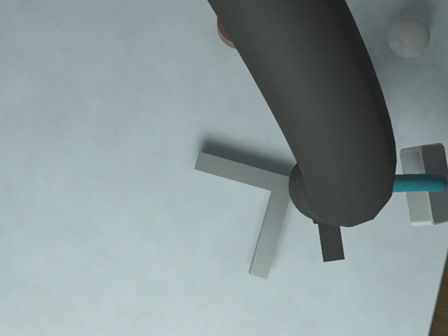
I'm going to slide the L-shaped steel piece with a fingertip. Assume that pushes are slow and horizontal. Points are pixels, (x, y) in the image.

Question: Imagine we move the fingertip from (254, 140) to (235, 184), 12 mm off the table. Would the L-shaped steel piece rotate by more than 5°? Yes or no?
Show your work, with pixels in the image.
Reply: In the image, it goes mostly down.
The center of mass is at (255, 201).
The push's line passes left of the center of mass.
Pushing down, left of the center of mass, turns it counterclockwise.
Answer: Yes
